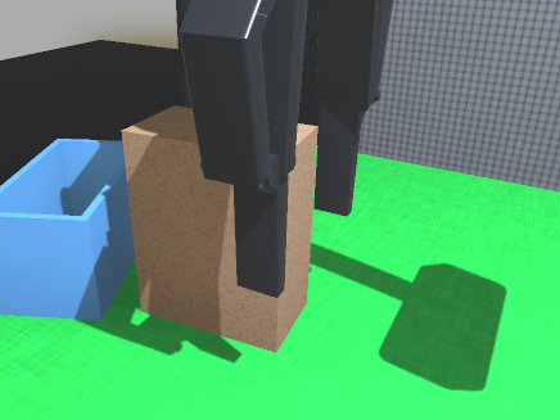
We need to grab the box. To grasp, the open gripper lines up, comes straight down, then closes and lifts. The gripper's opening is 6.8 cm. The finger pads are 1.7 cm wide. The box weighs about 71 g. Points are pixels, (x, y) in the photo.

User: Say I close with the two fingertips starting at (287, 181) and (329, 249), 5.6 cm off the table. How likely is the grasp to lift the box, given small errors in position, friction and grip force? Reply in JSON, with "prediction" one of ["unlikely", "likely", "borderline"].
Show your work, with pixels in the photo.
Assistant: Way in: clear.
The fingers overlap it by 3.8 cm from their tips.
They meet a corner or a slope.
That's too steep for friction to hold.
Answer: {"prediction": "unlikely"}
